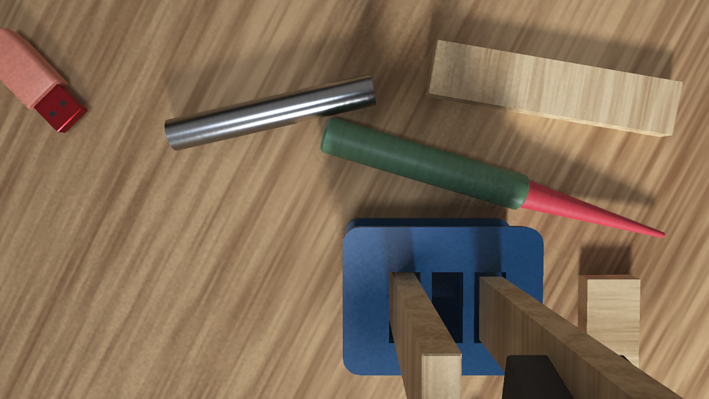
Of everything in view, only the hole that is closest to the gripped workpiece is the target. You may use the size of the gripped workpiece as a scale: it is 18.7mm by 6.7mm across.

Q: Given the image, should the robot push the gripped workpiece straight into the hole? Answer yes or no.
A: Yes. It's lined up and straight, so push it straight in.
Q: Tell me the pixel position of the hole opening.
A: (489, 307)
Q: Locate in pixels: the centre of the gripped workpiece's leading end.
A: (490, 307)
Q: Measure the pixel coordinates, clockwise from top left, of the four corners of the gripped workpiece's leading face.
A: (479, 276), (501, 276), (501, 338), (478, 338)
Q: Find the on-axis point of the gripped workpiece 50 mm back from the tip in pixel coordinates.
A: (568, 383)
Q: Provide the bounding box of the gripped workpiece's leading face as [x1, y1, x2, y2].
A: [478, 276, 501, 338]
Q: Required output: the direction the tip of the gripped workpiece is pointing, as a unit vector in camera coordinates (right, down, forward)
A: [0.00, -0.04, 1.00]
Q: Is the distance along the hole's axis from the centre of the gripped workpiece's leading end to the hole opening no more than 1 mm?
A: Yes
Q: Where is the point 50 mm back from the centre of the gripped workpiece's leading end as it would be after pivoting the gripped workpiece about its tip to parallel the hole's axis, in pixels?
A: (568, 384)
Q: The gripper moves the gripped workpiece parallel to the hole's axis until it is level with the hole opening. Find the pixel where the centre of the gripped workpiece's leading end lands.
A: (490, 307)
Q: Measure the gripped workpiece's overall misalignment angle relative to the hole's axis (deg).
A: 0°
